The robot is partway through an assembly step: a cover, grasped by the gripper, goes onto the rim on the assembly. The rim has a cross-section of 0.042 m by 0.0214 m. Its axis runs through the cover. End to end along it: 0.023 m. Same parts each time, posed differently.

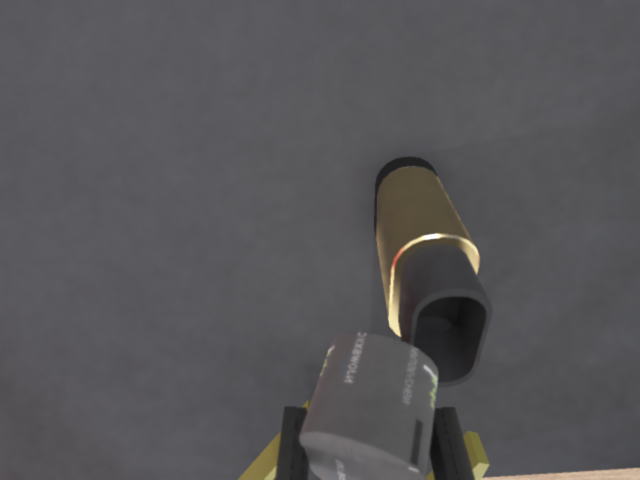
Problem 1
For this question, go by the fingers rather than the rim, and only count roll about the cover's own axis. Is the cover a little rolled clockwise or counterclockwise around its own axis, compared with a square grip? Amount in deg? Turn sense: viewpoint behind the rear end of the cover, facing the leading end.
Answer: counterclockwise, 2°
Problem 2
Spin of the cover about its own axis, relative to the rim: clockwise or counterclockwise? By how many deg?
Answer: 0°
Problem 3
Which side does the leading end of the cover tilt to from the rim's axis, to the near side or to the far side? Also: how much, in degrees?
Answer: near side, 8°
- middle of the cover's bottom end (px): (381, 381)
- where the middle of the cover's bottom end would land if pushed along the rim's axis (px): (377, 345)
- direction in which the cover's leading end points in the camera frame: [0.32, -0.69, 0.65]

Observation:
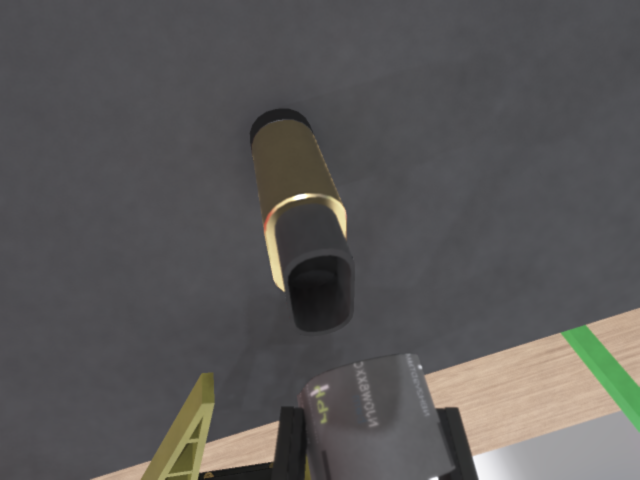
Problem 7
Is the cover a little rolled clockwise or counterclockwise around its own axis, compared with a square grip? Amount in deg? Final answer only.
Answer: clockwise, 15°
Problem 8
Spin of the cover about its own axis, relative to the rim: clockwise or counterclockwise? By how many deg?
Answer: clockwise, 9°
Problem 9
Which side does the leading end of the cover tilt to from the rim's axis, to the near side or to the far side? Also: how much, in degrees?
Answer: near side, 17°
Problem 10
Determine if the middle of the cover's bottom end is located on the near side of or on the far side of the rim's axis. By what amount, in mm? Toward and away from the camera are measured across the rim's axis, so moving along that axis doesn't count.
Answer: far side, 3 mm
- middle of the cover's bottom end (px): (351, 378)
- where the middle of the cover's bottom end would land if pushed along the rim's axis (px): (329, 300)
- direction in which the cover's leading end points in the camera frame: [-0.21, -0.85, 0.48]

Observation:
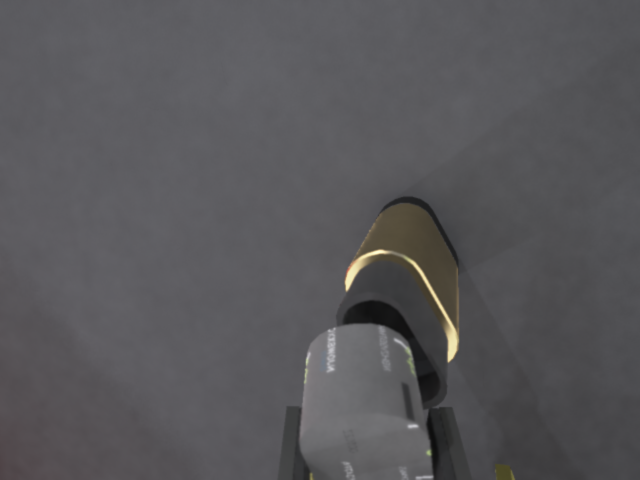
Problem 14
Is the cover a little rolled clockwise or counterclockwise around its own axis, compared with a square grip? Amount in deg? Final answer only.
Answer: counterclockwise, 9°
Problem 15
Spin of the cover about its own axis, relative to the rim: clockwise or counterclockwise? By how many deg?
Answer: clockwise, 23°
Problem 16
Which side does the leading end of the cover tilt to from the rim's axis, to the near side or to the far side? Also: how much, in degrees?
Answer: near side, 9°
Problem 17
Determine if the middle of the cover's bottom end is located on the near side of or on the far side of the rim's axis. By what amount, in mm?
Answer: far side, 4 mm
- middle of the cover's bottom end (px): (365, 383)
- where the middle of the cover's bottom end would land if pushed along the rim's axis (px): (371, 360)
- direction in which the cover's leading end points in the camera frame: [0.04, -0.56, 0.83]
